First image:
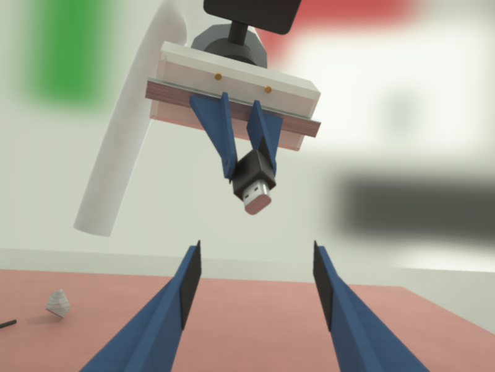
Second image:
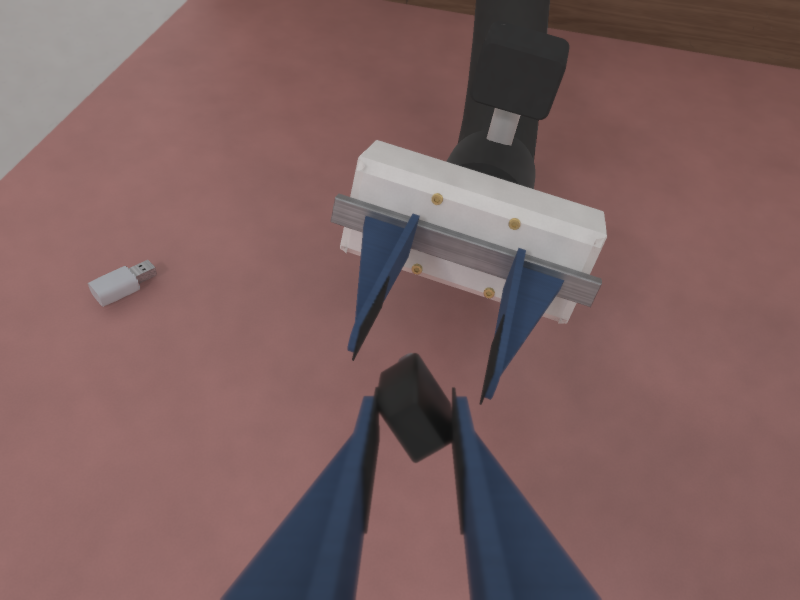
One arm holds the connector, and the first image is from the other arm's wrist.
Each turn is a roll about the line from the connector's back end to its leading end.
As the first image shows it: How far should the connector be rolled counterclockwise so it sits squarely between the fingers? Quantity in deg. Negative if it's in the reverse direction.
32

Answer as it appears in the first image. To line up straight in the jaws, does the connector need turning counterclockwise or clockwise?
Counterclockwise
